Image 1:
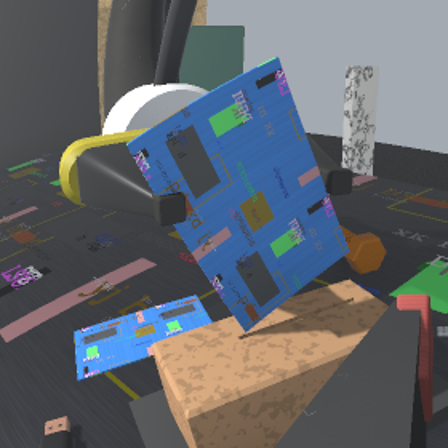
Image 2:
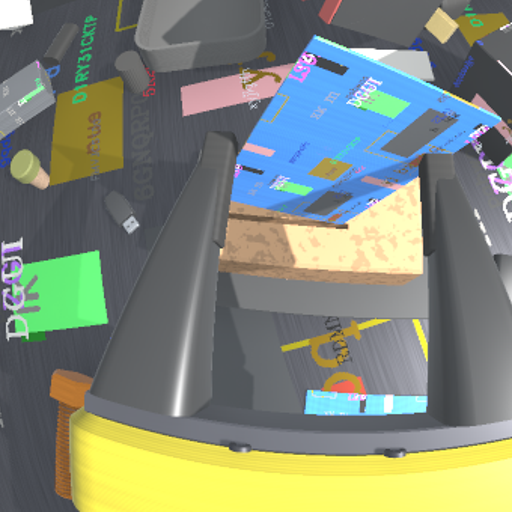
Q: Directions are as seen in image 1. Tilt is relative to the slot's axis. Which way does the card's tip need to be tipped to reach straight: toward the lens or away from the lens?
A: Toward the lens, by 15°.
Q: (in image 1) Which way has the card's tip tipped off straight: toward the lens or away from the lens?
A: Away from the lens, by 15°.
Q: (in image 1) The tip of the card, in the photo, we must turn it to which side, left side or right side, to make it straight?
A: left
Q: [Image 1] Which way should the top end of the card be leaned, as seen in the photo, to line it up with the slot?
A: Right
